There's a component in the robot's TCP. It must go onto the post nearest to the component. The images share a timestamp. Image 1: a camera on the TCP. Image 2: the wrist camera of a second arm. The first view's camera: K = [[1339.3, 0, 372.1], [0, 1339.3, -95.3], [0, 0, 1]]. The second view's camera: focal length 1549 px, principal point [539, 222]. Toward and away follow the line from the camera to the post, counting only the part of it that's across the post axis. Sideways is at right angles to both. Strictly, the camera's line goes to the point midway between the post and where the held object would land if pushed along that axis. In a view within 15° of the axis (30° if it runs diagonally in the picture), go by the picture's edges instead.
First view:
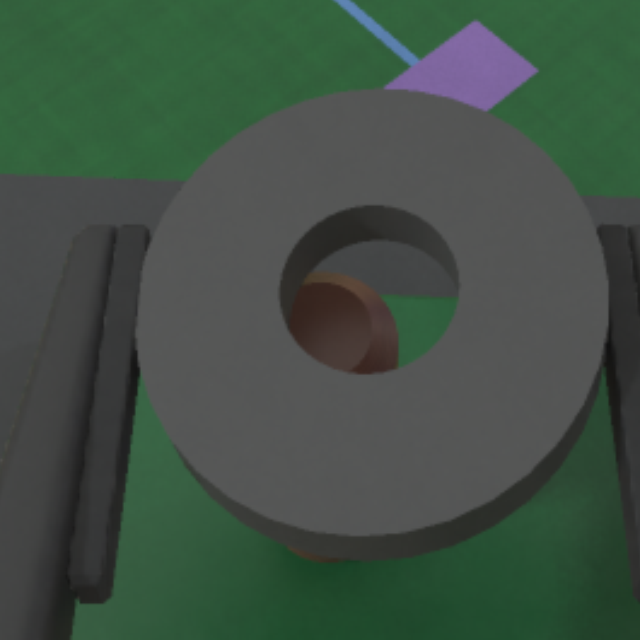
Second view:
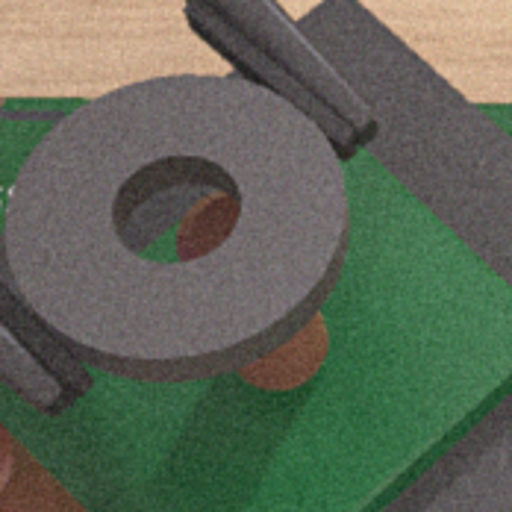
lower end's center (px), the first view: [376, 319]
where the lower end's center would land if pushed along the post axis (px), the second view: [193, 250]

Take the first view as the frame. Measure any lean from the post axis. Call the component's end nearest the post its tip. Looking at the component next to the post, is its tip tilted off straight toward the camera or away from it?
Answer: Its tip is tilted off away from the camera.

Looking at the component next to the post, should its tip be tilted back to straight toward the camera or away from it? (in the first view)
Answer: Its tip should be tilted back toward the camera.
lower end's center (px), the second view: [185, 236]
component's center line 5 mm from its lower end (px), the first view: [369, 287]

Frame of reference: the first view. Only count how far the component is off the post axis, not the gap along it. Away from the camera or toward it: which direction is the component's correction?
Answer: Away from the camera.

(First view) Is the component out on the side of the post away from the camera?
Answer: No

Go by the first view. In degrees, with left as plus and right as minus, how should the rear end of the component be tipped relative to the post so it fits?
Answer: -5.5°
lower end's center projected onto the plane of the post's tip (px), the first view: [375, 341]
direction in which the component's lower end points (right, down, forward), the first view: [0.09, 0.67, 0.74]
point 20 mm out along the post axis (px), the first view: [311, 182]
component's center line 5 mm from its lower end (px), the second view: [177, 209]
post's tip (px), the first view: [319, 330]
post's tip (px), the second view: [229, 229]

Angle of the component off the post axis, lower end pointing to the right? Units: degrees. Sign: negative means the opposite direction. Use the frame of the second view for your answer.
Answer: -4.3
